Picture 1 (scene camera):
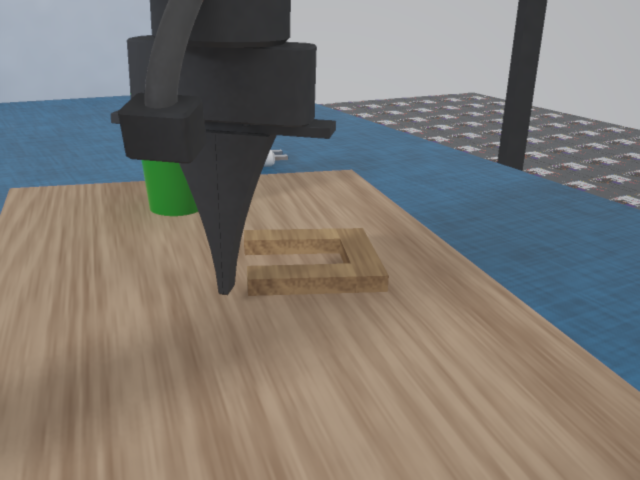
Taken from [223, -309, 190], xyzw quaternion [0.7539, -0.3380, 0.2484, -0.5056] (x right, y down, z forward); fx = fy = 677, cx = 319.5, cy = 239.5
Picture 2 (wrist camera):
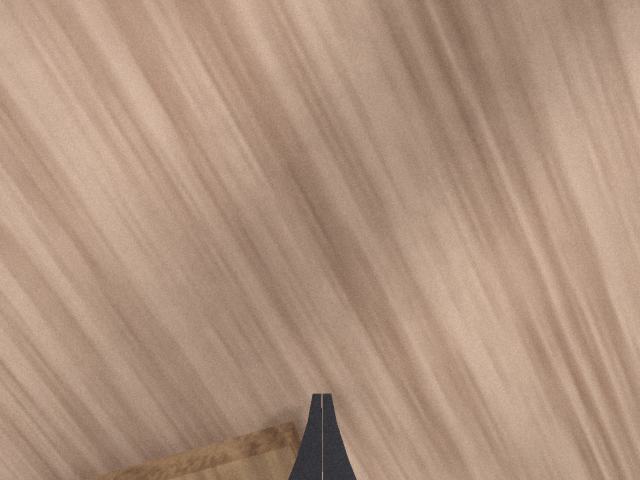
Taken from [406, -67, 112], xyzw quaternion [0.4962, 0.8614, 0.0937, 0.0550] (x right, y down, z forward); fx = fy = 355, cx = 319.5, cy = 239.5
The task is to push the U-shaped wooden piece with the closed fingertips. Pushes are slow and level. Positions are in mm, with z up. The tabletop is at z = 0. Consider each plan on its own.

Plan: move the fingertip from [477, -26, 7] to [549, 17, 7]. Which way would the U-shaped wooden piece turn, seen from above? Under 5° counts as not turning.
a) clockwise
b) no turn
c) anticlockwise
a

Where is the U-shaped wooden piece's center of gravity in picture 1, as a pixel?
[320, 258]

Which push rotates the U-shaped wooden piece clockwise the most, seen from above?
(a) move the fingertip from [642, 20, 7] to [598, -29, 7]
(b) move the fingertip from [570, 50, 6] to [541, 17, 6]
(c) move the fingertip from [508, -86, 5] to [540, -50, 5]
(a)

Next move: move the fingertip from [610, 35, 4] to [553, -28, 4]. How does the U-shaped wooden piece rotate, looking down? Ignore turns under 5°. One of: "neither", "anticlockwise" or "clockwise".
anticlockwise

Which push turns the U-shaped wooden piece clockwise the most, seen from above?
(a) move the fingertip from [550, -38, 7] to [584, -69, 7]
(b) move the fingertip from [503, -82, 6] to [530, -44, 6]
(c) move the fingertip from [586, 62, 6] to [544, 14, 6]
(b)

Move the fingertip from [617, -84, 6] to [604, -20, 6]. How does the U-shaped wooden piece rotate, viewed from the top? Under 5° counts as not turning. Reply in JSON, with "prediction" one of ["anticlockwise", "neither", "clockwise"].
{"prediction": "anticlockwise"}

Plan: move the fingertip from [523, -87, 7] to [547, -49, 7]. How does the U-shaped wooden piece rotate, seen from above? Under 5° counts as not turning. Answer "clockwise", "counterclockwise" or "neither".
neither

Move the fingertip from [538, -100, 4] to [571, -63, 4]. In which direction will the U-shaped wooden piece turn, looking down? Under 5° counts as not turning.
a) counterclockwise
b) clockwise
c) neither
a
